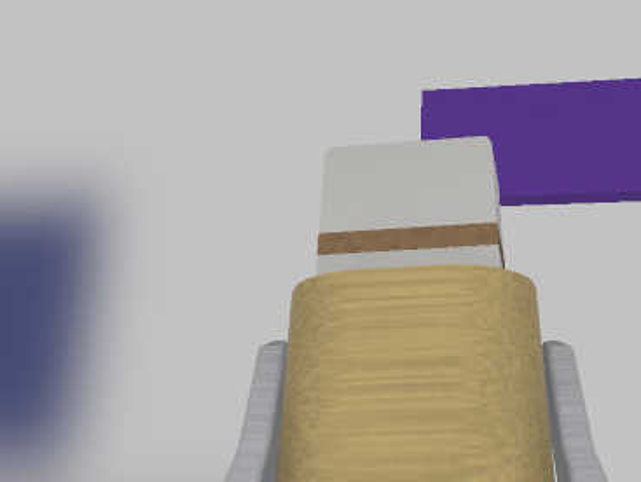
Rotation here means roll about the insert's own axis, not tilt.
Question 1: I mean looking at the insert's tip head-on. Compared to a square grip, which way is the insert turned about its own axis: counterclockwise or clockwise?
clockwise
